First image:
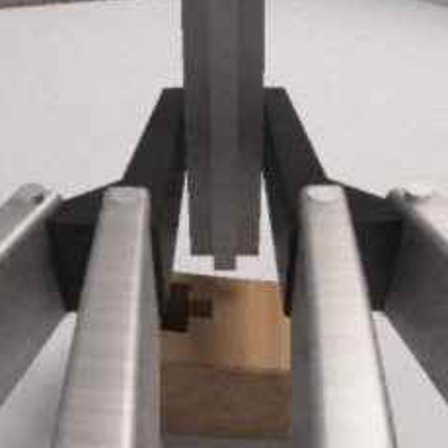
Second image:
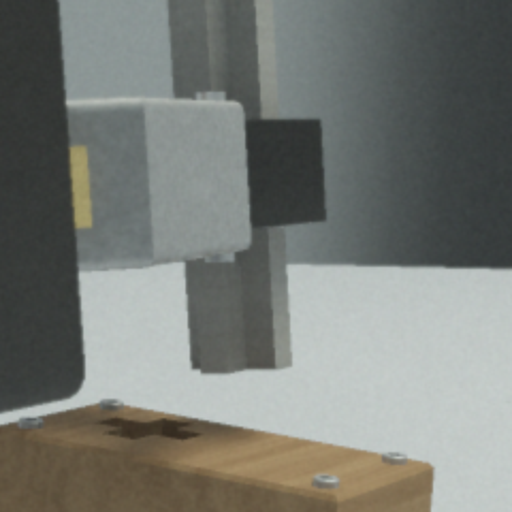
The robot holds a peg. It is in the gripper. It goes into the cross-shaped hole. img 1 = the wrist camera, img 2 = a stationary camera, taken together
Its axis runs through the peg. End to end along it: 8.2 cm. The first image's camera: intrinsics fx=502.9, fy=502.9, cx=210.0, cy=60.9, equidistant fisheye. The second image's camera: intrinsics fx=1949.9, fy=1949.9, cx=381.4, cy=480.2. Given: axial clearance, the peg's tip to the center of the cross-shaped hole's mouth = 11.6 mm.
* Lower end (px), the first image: [224, 249]
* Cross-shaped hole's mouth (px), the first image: [176, 305]
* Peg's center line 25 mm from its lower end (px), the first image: [224, 171]
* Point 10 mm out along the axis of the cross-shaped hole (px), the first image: [179, 279]
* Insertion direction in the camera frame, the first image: [-0.12, 0.95, 0.28]
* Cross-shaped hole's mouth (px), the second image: [148, 428]
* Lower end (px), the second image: [241, 368]
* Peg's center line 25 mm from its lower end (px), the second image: [233, 234]
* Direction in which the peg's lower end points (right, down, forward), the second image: [0.05, 0.99, 0.16]
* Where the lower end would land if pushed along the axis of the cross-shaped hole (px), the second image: [237, 428]
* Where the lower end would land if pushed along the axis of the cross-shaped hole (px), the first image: [219, 280]

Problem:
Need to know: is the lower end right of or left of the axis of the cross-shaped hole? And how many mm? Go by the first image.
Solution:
10.6 mm right

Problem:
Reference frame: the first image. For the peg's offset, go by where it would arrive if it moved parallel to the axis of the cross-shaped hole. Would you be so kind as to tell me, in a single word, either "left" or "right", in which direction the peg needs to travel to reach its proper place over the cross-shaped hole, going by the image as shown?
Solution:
left

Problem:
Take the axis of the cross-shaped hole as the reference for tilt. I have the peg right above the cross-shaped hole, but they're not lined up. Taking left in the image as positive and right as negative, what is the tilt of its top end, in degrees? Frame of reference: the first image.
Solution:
8°

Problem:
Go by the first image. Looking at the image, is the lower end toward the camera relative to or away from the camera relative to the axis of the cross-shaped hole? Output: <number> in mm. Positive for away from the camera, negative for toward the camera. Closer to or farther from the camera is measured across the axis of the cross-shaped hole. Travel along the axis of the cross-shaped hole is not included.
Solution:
13.6

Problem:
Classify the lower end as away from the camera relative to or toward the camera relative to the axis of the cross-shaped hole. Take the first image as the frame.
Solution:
Away
